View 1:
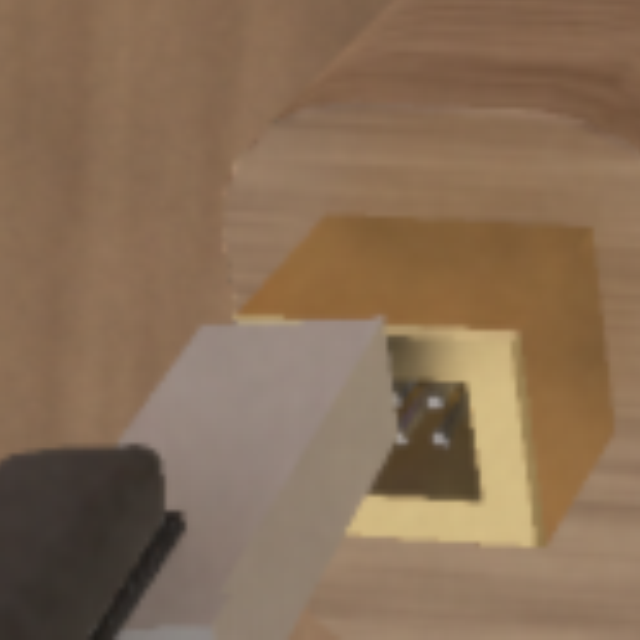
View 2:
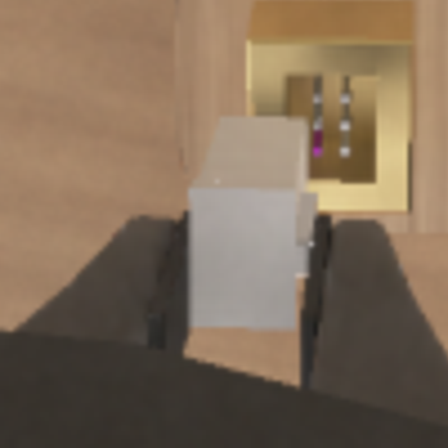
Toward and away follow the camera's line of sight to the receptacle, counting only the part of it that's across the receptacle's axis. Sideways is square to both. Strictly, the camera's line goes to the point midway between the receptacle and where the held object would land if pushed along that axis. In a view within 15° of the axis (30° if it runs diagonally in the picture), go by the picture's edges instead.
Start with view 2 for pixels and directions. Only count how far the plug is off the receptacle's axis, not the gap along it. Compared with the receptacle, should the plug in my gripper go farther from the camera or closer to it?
It should go closer to the camera.

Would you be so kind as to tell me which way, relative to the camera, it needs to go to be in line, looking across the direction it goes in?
Toward the camera

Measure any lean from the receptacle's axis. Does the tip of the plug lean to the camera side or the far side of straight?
It leans to the far side, by 8°.

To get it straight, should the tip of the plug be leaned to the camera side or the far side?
Lean it 8° to the camera side.

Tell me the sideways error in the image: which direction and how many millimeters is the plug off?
Left, 5.4 mm

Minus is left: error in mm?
-5.4 mm

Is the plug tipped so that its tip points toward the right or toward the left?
Its tip points toward the right.
